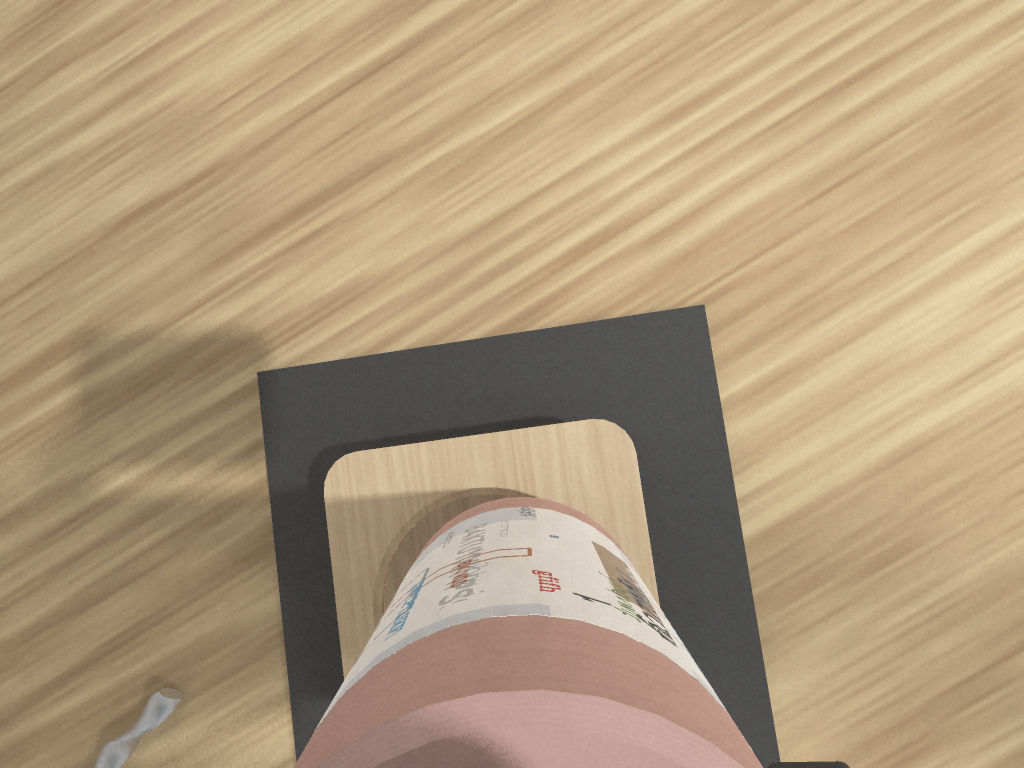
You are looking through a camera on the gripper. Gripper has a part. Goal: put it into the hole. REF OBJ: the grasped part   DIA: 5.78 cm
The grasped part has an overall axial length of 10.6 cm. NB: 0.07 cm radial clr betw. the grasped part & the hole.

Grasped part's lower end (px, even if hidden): (522, 615)
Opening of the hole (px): (489, 608)
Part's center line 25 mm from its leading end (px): (523, 663)
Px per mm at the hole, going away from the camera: 3.8
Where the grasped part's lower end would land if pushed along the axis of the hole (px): (525, 599)
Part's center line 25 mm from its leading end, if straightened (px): (512, 655)

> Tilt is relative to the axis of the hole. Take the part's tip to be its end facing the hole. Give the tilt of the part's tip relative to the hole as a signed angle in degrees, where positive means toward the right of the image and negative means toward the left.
-6°

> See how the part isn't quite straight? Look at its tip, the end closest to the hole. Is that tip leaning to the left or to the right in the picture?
Left

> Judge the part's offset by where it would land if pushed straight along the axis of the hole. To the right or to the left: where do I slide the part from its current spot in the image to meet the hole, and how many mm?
To the left, 8 mm

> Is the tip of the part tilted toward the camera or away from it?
toward

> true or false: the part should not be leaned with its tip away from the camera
false

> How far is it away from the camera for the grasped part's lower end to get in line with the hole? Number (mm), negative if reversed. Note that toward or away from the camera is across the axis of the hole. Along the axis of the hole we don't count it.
5

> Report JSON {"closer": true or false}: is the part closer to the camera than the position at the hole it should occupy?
{"closer": true}
